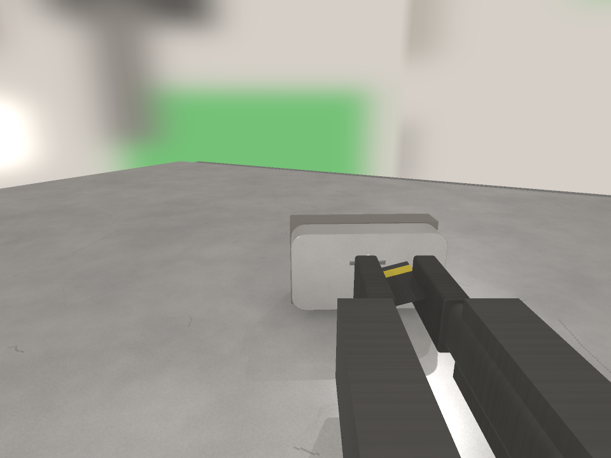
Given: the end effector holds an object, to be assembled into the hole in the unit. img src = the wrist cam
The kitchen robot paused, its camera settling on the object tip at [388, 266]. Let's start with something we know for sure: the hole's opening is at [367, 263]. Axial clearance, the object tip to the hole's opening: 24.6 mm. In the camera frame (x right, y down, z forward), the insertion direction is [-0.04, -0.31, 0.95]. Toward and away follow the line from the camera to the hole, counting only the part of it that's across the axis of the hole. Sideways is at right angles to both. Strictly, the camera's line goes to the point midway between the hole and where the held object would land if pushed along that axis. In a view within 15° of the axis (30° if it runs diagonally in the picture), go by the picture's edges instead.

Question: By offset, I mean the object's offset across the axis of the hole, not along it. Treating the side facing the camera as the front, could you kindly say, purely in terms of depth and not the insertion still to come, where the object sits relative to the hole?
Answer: In front of it
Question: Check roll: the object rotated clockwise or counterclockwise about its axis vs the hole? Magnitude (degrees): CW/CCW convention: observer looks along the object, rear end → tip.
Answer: 15° counterclockwise
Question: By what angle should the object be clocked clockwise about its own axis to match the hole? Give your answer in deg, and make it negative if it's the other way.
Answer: 15
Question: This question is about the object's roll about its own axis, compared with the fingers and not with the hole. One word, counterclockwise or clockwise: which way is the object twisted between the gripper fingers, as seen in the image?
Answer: counterclockwise
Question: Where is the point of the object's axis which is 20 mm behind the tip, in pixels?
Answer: [400, 286]
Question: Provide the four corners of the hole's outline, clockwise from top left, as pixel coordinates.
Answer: [350, 261], [385, 261], [385, 264], [349, 265]
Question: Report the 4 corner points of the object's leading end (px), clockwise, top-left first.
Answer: [369, 270], [407, 261], [407, 262], [369, 272]
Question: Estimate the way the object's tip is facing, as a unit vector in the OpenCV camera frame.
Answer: [-0.04, -0.31, 0.95]
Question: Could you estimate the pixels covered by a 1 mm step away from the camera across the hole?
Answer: 1.8
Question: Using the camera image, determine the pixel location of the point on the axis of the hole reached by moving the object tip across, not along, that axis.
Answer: [377, 284]
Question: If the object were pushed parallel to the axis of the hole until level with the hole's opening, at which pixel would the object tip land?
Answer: [377, 247]
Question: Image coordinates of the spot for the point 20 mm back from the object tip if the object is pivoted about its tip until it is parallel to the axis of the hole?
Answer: [400, 286]
